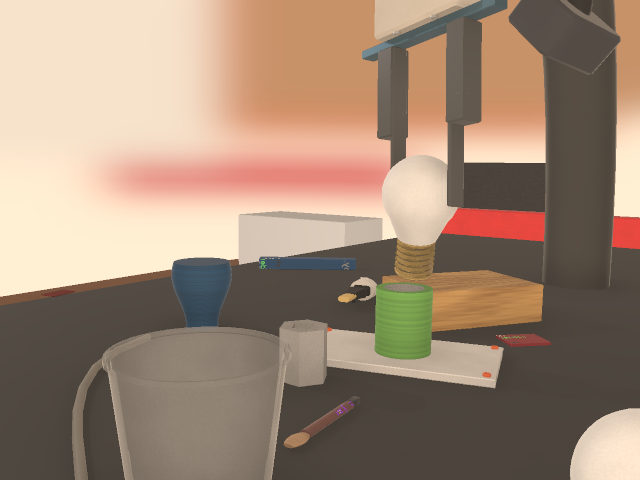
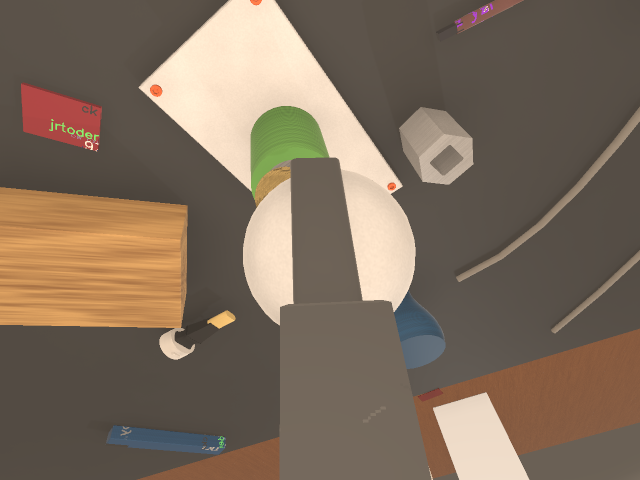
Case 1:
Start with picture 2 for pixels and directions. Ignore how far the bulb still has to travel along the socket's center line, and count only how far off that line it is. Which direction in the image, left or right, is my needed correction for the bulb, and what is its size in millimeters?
Right, 4.9 mm

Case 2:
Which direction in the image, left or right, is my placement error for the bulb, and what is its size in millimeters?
Left, 4.9 mm

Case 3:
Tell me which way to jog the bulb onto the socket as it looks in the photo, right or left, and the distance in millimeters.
Right, 4.9 millimeters

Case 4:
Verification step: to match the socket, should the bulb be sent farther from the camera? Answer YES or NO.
YES

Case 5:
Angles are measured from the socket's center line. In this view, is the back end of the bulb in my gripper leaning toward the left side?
No

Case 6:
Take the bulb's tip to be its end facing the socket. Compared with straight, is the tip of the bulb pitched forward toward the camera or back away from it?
The tip is pitched back away from the camera.
